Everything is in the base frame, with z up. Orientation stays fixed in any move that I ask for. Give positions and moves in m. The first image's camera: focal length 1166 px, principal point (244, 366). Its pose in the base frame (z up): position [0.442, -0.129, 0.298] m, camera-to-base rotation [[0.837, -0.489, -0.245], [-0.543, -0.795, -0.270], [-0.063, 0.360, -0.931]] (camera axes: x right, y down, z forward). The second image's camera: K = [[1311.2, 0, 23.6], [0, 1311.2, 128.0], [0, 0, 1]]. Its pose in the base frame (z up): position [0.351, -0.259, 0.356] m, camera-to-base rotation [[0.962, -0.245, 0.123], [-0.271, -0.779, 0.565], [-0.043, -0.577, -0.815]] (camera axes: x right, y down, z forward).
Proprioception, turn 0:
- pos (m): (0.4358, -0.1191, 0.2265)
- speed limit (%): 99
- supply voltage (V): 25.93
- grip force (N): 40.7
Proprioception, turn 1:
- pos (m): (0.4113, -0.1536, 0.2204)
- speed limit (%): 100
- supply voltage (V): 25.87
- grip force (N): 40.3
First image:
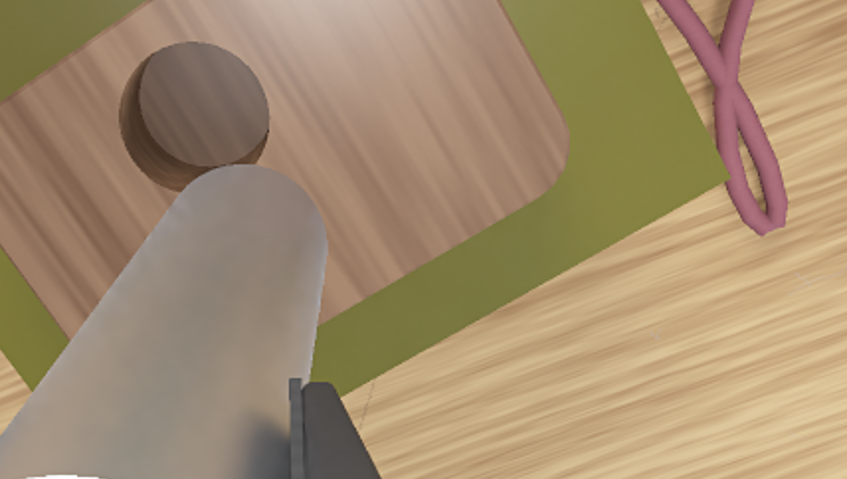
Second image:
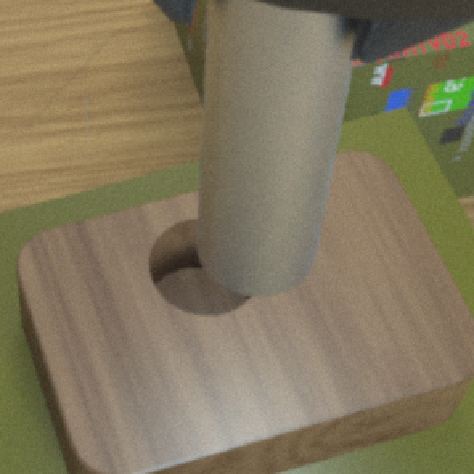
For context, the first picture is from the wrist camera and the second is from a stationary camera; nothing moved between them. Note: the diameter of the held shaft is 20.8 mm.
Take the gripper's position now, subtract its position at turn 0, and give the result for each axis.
(-0.0245, -0.0345, -0.0061)

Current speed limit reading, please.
100%

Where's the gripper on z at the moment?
0.2204

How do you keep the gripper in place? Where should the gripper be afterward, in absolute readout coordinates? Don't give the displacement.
(0.4113, -0.1536, 0.2204)
